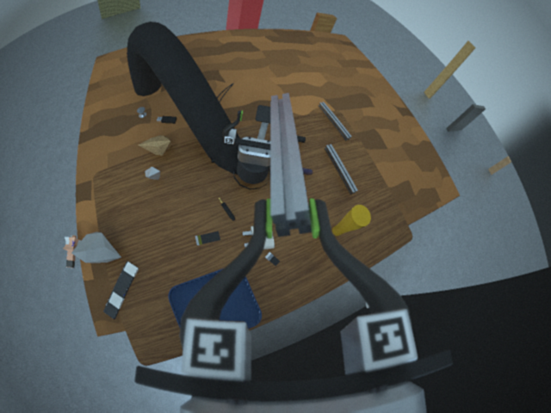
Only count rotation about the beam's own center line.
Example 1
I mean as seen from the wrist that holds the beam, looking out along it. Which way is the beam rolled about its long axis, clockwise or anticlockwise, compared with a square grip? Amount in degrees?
12.5° anticlockwise

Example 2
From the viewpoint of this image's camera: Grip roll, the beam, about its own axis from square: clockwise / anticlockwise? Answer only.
anticlockwise

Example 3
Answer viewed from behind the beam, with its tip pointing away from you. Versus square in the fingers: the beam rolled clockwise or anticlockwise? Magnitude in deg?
12.5° anticlockwise
